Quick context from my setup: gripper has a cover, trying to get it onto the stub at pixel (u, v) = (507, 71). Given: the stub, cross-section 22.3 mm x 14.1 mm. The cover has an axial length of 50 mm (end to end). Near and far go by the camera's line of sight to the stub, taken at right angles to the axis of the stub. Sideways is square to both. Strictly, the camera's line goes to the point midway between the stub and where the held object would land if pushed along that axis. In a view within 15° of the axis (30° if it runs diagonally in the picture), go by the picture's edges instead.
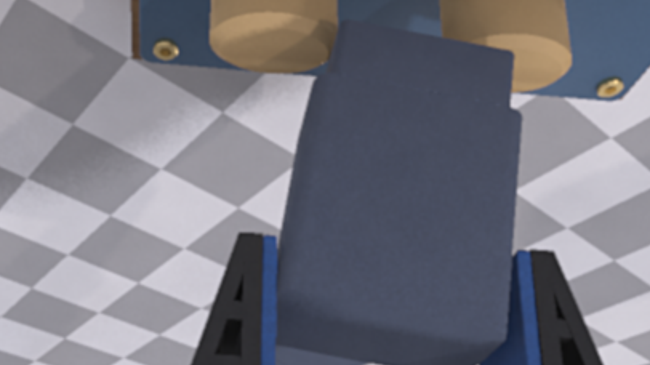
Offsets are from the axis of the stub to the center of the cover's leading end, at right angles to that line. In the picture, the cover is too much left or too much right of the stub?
Too much left

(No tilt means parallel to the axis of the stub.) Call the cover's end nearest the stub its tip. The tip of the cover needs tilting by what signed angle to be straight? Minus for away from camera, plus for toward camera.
+4°

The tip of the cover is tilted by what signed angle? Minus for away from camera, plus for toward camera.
-4°

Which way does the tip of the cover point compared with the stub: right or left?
Right

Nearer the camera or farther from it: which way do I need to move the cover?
Farther from it.

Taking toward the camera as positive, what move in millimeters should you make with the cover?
-7.5 mm

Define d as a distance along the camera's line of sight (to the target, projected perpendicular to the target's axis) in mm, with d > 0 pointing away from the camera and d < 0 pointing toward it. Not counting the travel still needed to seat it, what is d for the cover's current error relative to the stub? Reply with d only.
-7.5
